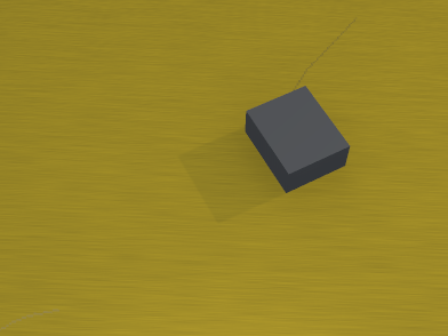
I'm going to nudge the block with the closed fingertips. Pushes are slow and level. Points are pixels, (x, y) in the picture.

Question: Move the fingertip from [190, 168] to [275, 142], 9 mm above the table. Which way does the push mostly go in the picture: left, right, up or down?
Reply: right

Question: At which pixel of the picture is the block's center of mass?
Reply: [295, 138]

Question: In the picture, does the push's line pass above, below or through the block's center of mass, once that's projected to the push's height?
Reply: Through it

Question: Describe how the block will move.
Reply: It slides along with almost no turn.
